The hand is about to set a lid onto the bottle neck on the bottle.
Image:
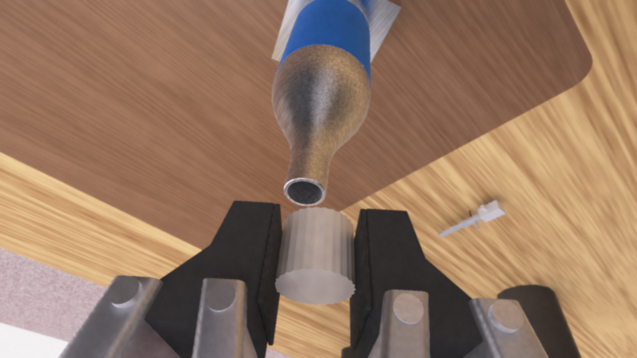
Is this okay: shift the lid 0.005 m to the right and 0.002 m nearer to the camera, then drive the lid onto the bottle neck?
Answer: Not yet. That move goes the wrong way. Swing the lid's back end 3° to the left, pivoting on its leading end. Shift the lid 0.005 m to the left and 0.002 m nearer to the camera. Then slide it straight on.
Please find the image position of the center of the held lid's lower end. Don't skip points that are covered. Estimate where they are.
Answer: [318, 228]
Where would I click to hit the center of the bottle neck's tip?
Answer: [304, 193]
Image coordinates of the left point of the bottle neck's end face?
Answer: [283, 190]
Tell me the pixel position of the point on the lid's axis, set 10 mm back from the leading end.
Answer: [316, 267]
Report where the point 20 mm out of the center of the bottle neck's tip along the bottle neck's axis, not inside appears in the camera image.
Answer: [292, 265]
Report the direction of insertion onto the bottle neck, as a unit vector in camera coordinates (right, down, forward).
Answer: [0.10, -0.73, 0.68]
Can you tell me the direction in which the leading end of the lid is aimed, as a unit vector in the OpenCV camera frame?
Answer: [0.05, -0.73, 0.68]
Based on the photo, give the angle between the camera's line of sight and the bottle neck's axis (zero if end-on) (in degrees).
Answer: 50°
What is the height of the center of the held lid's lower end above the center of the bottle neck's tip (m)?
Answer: 0.009 m
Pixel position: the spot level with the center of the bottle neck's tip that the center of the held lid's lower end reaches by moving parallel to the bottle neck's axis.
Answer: [321, 201]
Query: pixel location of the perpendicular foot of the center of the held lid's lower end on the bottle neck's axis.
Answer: [300, 221]
